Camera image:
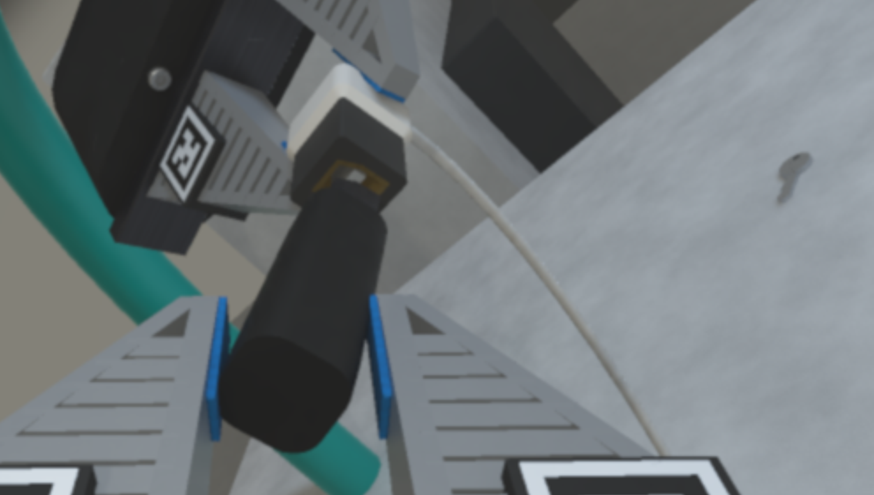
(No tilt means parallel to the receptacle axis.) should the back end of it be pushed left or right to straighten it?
right
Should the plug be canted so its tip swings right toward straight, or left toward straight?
Left
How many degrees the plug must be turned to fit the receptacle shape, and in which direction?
8° clockwise
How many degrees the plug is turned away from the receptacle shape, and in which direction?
8° counterclockwise
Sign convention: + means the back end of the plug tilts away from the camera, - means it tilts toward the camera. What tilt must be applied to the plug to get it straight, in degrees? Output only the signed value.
+11
